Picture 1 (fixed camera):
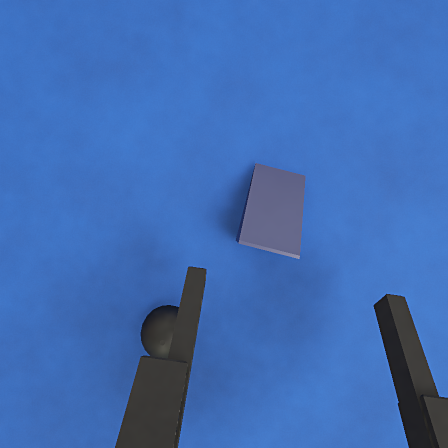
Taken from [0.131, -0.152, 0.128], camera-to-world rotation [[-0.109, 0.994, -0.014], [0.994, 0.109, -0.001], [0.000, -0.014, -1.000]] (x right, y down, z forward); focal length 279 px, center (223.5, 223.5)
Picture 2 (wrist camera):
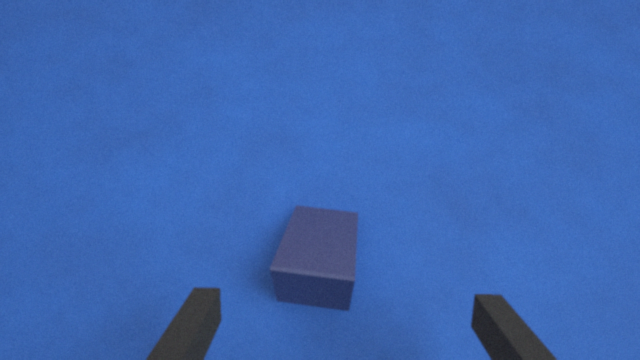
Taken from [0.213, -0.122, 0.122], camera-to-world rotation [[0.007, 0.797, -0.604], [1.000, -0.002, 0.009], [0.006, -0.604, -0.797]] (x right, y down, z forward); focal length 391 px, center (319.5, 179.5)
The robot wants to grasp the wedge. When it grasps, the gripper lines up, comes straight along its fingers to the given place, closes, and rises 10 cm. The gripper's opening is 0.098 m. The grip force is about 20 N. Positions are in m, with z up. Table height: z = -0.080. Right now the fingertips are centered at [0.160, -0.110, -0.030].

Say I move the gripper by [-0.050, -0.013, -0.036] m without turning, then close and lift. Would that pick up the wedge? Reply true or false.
true
